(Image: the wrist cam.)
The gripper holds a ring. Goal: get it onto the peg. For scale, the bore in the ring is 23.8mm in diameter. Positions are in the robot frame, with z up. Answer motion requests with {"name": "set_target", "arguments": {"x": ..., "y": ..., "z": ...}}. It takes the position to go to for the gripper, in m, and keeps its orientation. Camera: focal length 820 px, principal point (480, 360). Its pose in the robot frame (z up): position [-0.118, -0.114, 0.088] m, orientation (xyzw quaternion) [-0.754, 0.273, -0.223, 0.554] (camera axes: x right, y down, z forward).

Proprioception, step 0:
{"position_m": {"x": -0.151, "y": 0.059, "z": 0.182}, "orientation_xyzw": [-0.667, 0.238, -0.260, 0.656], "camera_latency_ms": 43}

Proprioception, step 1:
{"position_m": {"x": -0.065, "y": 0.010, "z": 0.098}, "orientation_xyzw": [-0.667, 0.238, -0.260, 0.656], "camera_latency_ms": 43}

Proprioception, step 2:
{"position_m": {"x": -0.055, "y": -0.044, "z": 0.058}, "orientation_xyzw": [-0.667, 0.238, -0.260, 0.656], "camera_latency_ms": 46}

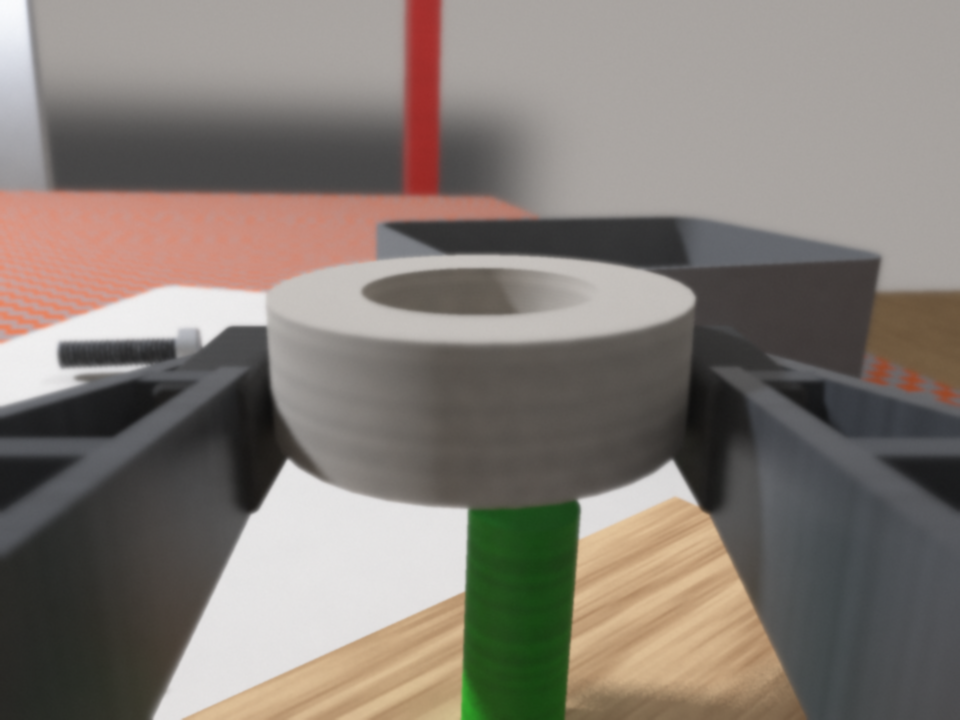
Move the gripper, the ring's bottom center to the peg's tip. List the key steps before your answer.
Now at {"x": -0.055, "y": -0.044, "z": 0.058}
Move by {"x": 0.003, "y": -0.004, "z": -0.009}
x: -0.055 + 0.003 = -0.052
y: -0.044 - 0.004 = -0.048
z: 0.058 - 0.009 = 0.049
Answer: {"name": "set_target", "arguments": {"x": -0.052, "y": -0.048, "z": 0.049}}
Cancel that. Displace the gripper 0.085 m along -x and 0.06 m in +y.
{"name": "set_target", "arguments": {"x": -0.140, "y": 0.016, "z": 0.058}}
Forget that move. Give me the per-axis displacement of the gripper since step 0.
{"x": 0.096, "y": -0.103, "z": -0.124}
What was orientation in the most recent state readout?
[-0.667, 0.238, -0.260, 0.656]
